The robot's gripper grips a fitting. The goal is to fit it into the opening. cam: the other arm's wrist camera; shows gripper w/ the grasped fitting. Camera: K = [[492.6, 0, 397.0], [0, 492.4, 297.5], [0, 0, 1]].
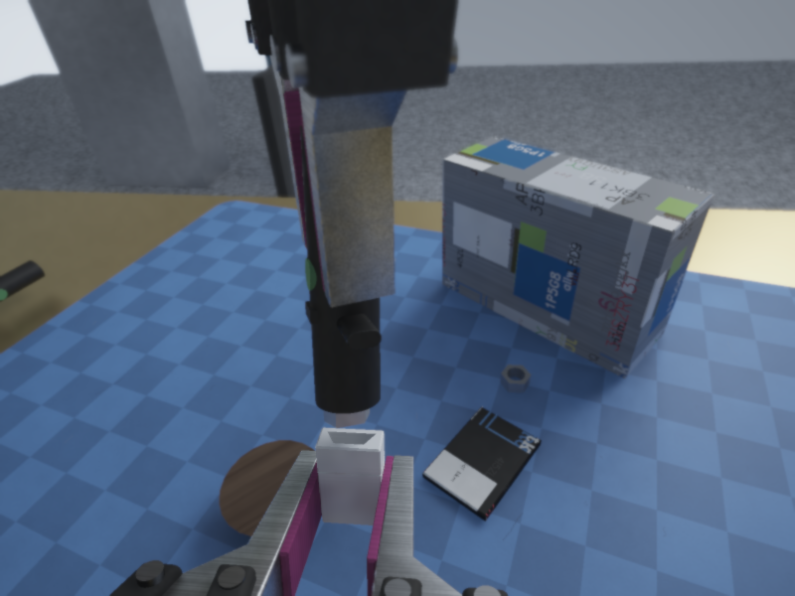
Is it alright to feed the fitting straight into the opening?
No. Swing the fitting's rear end 5.5 degrees toward the viewer, pivoting on its leading end. Roll it 24.1 degrees clockwise, as seen from its rear end. Then slide it straight in.
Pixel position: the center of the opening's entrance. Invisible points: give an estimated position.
[350, 438]
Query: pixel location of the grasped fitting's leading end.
[349, 422]
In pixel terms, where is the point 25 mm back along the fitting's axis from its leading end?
[345, 321]
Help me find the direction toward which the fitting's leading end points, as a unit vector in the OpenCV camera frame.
[0.00, 0.95, 0.31]
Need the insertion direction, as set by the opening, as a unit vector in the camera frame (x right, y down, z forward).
[0.01, 0.92, 0.40]
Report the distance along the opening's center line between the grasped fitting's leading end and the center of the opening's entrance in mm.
4.7 mm
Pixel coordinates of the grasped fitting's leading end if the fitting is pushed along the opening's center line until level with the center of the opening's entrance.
[350, 438]
